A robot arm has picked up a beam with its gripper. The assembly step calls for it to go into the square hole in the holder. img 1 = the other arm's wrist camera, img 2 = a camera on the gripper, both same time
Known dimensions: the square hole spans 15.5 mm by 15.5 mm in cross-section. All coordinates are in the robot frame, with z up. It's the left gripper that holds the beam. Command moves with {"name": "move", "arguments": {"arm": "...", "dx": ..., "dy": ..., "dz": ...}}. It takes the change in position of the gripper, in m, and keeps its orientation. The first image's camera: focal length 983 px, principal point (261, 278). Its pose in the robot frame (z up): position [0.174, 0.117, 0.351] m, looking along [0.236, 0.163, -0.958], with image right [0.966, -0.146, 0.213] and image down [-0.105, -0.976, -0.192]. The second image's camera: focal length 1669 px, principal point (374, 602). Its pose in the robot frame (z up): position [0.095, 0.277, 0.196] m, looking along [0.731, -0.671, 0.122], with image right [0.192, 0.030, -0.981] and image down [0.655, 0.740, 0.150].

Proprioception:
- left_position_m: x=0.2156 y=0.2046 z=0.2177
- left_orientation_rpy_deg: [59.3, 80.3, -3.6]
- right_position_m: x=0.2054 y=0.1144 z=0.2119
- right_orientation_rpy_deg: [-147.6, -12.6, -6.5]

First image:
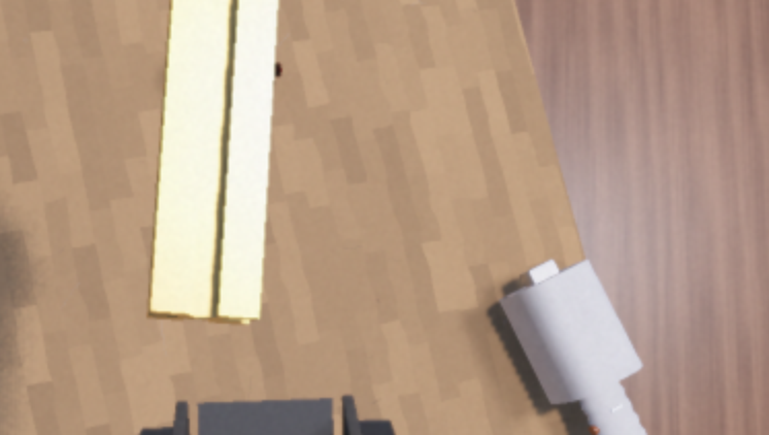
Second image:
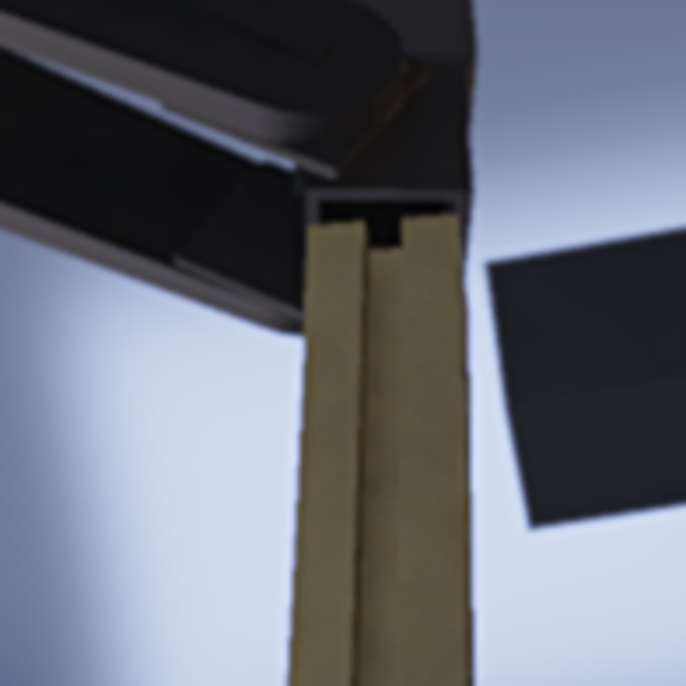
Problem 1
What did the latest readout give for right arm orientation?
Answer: [-147.6, -12.6, -6.5]
